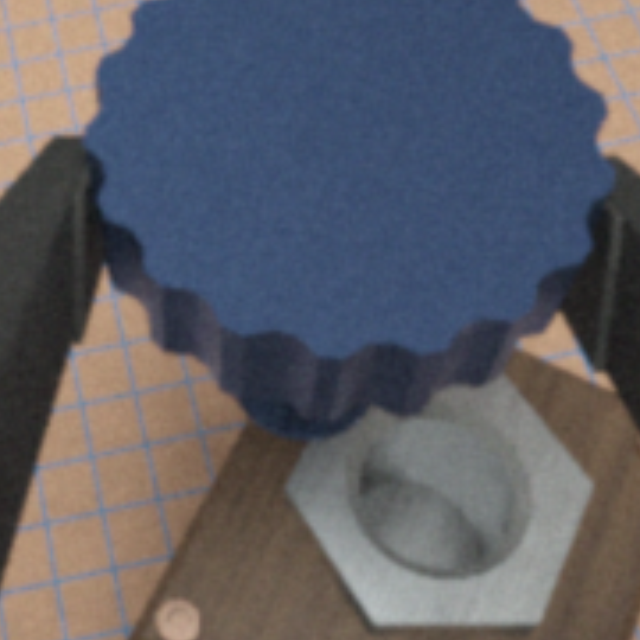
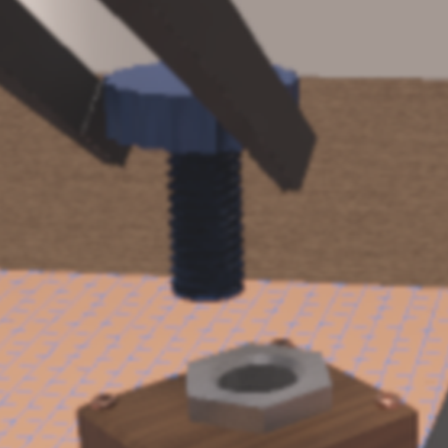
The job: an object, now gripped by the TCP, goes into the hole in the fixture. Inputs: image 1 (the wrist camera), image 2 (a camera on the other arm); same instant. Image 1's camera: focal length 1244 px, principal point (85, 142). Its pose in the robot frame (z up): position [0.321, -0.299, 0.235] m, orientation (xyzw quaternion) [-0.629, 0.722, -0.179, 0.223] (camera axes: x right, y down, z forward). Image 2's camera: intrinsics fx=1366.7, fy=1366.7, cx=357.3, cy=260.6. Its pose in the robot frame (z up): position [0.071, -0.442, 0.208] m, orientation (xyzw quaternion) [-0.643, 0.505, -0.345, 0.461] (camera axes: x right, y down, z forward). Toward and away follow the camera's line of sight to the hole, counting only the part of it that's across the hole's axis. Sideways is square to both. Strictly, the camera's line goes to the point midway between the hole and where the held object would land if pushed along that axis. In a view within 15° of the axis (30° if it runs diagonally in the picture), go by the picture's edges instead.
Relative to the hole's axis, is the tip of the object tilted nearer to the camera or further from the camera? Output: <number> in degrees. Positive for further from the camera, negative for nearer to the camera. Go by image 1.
-2
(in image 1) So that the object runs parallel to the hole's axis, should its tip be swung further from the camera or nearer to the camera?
further
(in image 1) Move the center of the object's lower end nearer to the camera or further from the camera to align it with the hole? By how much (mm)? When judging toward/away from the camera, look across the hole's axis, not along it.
3.2 mm nearer
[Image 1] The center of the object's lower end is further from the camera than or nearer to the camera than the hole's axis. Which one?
further
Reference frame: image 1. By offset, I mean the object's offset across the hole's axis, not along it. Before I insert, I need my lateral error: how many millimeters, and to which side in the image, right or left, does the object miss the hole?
20.6 mm, left
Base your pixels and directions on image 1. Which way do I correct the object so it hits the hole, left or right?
right
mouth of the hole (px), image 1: (437, 486)
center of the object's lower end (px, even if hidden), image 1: (301, 372)
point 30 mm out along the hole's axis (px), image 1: (474, 405)
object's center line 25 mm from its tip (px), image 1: (316, 280)
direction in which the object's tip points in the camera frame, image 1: [0.08, 0.57, 0.82]
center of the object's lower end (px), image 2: (208, 291)
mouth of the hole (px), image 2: (257, 373)
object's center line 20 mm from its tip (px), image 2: (205, 217)
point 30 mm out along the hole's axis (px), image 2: (251, 261)
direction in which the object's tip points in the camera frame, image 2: [-0.01, 0.95, 0.32]
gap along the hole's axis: 16.2 mm
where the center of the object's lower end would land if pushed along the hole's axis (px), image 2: (211, 348)
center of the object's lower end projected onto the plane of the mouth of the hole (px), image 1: (296, 416)
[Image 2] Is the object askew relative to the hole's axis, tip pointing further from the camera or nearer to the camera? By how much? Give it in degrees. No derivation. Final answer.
1° nearer
